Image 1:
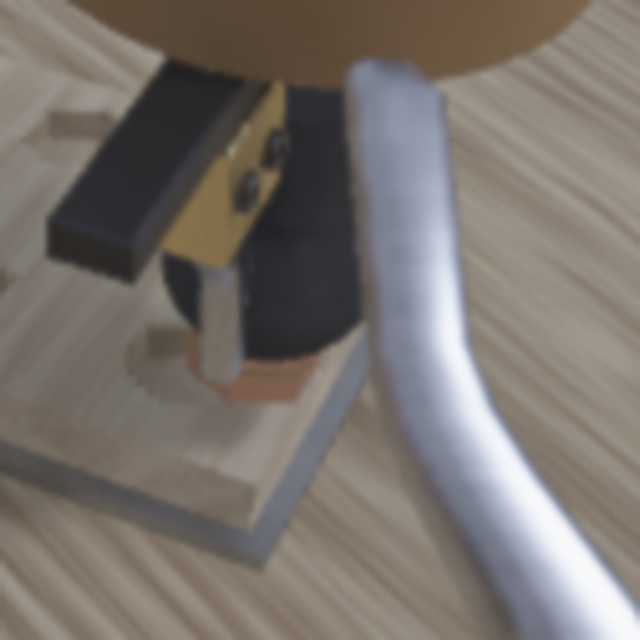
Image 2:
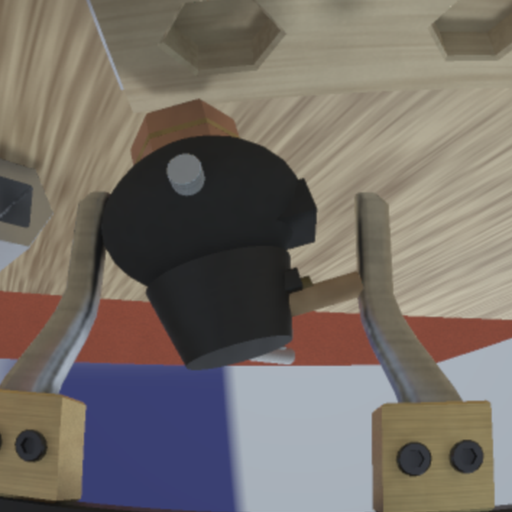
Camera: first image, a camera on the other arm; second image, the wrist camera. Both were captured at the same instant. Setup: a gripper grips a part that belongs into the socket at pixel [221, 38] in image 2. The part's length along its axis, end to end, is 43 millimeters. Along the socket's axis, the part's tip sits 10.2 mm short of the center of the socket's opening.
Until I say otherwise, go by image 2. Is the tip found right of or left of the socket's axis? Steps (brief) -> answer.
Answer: Tip at (181, 130), socket at (221, 38)
Gap along the axis ≈ 10.2 mm
Pushed straight in, it lands at (180, 87)
Its miss has a component of 41.8 px left
Scale that way ≈ 5.4 px/mm
Offset = 41.8 / 5.4 = 7.7 mm
Answer: Left

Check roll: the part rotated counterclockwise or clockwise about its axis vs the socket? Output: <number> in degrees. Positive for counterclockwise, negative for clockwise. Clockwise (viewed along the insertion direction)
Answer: 1

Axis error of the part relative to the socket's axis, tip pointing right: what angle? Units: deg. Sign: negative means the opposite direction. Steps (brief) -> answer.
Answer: Tip at (181, 130)
30 mm back along its center line: (218, 278)
If it were straight, that would be at (185, 284)
The difference has a component of 34.1 px right
At about 6.06 px/mm, that's 34.1 / 6.06 = 5.6 mm
Its back end leans asin(5.6 / 30) = 11° that way, so its tip points left
Answer: -11

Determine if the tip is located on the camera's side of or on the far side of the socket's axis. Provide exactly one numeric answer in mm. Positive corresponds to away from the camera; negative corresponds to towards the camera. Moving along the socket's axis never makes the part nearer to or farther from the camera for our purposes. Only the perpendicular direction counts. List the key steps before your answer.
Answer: Image 2: tip at (181, 130), socket at (221, 38)
Image 1: tip at (250, 372), socket at (188, 360)
Let g be the gap along the axis, d the offset away from image 2's camera, and s the offset to the right in image 2
s ≈ -7.7 mm
In image 2 it looks 16.6 mm out along the axis: 0.74 g + 0.67 d + 0.03 s = 16.6
In image 1 it looks -0.7 mm out along the axis: 0.76 g - 0.28 d + 0.59 s = -0.7
Solving: g = 10.2 mm, d = 13.9 mm
Answer: 13.9
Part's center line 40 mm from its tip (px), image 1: (300, 119)
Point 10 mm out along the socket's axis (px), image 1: (193, 310)
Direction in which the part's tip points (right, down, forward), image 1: [-0.08, 0.87, 0.48]
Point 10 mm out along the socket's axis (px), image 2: (223, 82)
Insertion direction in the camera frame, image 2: [-0.10, -0.94, 0.33]
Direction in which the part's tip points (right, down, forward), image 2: [-0.29, -0.90, 0.31]
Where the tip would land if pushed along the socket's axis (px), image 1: (242, 423)
